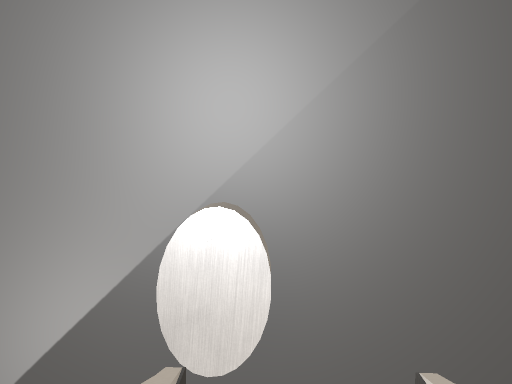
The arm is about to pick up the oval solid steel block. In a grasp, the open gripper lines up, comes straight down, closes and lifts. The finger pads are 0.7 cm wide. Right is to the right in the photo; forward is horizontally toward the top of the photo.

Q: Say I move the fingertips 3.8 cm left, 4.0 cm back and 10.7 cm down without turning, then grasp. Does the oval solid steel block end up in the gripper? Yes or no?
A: No

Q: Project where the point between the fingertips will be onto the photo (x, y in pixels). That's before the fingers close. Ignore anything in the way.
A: [211, 360]
